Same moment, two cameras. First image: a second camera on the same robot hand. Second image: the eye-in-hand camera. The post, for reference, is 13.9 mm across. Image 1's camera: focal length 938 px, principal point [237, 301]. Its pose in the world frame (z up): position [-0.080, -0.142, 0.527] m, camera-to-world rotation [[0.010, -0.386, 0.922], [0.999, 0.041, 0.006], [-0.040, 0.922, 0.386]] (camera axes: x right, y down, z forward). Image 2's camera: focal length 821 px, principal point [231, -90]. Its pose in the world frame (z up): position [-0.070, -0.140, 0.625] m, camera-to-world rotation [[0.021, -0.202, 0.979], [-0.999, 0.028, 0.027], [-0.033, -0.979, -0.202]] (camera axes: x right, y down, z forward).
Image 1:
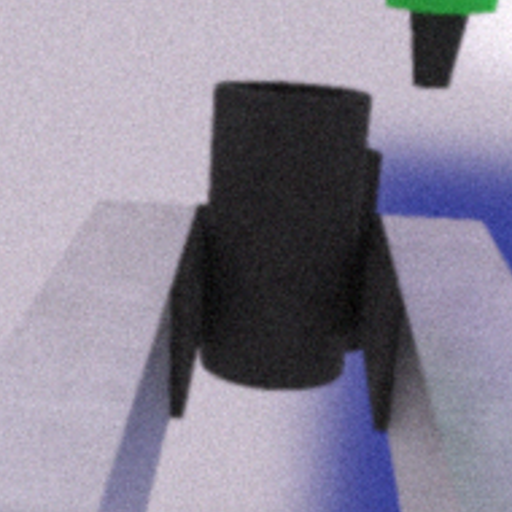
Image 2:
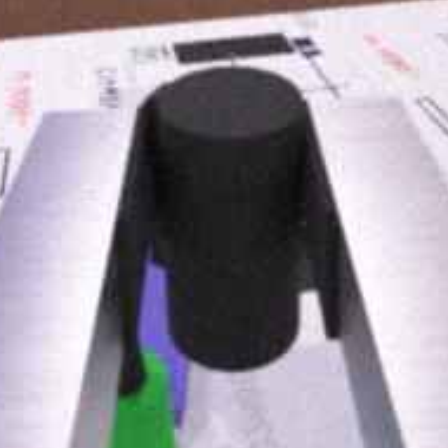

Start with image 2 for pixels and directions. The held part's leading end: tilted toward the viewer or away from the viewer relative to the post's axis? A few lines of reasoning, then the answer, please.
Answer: Leading end at [233, 320]
30 mm back along its center line: [231, 128]
If it were straight, that would be at [226, 120]
The difference has a component of 8.4 px toward the viewer
At about 3.55 px/mm, that's 8.4 / 3.55 = 2.4 mm
Its back end leans asin(2.4 / 30) = 5° that way, so its leading end points away from the viewer
Answer: away
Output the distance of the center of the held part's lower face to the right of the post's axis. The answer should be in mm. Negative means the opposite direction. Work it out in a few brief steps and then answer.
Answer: Leading end at [233, 320], post at [119, 324]
Gap along the axis ≈ 0.9 mm
Pushed straight on, it lands at [234, 325]
Its miss has a component of 114.2 px to the right
Scale that way ≈ 7.19 px/mm
Offset = 114.2 / 7.19 = 15.9 mm
Answer: 15.9
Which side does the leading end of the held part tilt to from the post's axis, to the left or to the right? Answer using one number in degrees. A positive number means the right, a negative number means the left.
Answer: -1
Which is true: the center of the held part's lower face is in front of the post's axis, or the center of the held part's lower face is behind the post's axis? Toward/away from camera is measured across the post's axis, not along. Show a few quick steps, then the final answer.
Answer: Image 2: leading end at [233, 320], post at [119, 324]
Image 1: leading end at [293, 88], post at [430, 86]
Let g be the gap along the axis, d the offset away from image 2's camera, and s the offset to the right in image 2
s ≈ 15.9 mm
In image 2 it looks -1.6 mm out along the axis: 0.79 g + 0.61 d - 0.05 s = -1.6
In image 1 it looks 1.4 mm out along the axis: 0.99 g - 0.16 d + 0.01 s = 1.4
Solving: g = 0.9 mm, d = -2.4 mm
Answer: in front
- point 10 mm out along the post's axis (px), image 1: [420, 169]
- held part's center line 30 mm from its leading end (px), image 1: [273, 330]
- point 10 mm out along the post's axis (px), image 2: [115, 261]
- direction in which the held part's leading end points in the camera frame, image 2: [0.01, 0.96, 0.28]
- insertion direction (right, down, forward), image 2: [0.03, 0.98, 0.20]
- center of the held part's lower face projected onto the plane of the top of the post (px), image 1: [293, 81]
